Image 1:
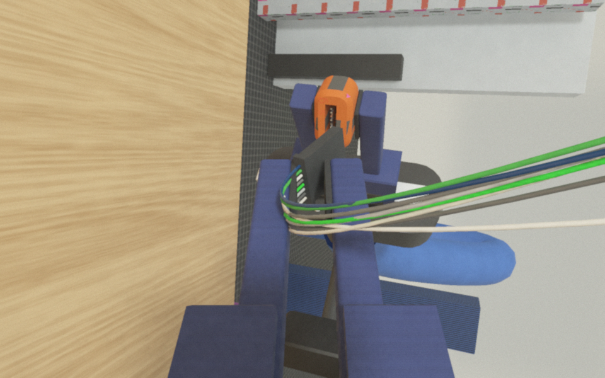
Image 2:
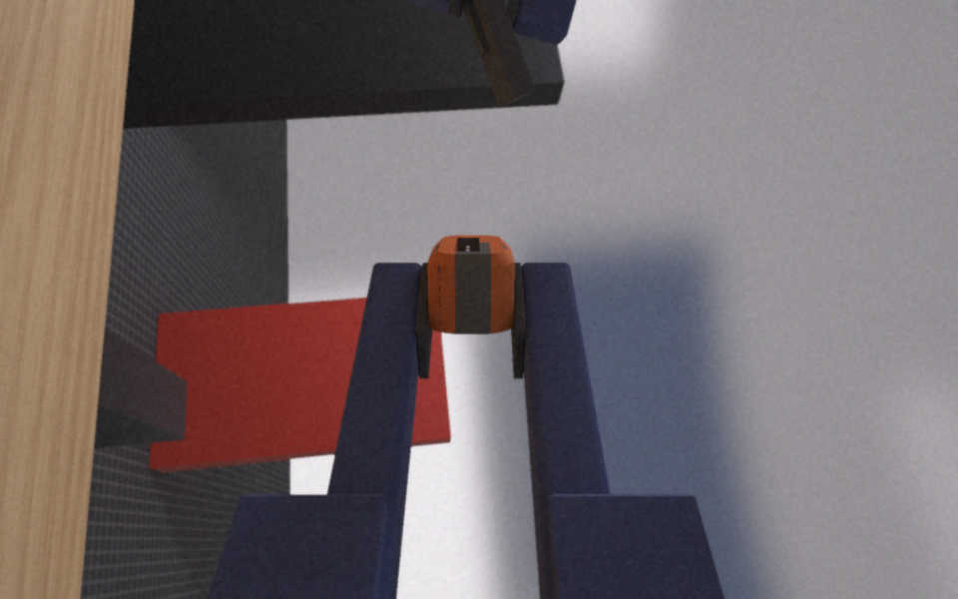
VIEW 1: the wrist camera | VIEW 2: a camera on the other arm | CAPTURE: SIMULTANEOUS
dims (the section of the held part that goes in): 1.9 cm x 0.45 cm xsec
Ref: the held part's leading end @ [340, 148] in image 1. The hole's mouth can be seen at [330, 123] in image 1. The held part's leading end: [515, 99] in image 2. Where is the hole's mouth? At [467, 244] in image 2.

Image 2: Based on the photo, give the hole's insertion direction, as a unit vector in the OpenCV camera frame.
[0.00, 0.97, 0.24]

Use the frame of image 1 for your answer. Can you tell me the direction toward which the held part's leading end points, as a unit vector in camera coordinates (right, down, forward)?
[0.59, -0.54, 0.60]

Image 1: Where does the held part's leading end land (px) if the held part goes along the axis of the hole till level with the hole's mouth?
[354, 109]

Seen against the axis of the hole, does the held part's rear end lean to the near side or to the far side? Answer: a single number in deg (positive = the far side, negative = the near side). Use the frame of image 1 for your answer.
+6

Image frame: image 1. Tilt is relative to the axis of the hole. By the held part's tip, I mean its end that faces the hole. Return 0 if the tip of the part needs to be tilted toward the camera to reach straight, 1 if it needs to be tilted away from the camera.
1

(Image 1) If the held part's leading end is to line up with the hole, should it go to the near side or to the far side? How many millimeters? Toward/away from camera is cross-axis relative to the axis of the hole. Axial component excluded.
11.7 mm to the far side

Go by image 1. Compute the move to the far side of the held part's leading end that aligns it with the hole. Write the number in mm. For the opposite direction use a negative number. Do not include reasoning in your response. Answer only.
+11.7

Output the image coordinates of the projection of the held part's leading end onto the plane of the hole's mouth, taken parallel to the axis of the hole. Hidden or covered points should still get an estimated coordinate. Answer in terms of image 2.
[514, 238]

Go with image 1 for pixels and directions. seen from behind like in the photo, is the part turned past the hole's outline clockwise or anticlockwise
anticlockwise

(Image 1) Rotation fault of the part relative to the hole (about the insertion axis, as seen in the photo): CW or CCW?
CCW

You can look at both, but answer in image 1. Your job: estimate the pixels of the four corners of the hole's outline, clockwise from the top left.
[325, 104], [336, 105], [335, 142], [324, 140]

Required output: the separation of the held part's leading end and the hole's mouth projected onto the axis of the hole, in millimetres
30.7

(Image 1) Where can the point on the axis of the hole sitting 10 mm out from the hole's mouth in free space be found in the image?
[325, 135]

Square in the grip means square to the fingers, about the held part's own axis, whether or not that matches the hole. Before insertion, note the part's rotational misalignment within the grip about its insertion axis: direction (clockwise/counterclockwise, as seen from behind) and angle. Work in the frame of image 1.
Counterclockwise, 9°

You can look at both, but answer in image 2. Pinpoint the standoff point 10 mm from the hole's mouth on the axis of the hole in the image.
[467, 197]

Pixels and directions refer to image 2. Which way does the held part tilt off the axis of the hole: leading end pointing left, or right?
Right

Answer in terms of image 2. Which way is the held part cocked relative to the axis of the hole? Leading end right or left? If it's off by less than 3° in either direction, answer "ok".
Right

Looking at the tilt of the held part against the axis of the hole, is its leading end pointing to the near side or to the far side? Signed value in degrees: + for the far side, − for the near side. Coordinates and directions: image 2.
0
